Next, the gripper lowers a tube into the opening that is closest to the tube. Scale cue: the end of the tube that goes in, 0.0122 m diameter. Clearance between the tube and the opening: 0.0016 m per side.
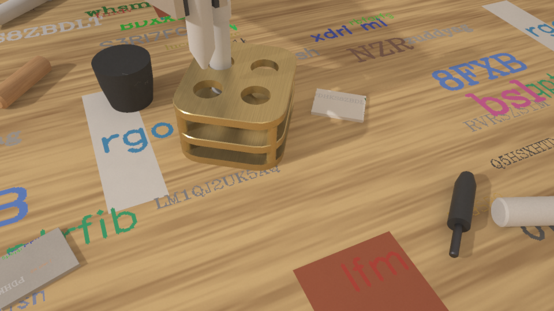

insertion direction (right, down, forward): [-0.03, 0.69, 0.72]
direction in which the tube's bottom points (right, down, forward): [-0.03, 0.69, 0.72]
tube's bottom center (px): (204,67)

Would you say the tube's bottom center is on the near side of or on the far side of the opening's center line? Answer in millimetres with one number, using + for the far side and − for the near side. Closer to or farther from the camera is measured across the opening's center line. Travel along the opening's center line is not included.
1.4
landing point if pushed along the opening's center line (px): (206,87)

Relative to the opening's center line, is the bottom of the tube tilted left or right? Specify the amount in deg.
0°

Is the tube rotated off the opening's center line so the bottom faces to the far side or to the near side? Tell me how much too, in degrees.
0°
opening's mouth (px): (208,88)
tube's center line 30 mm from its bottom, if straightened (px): (198,10)
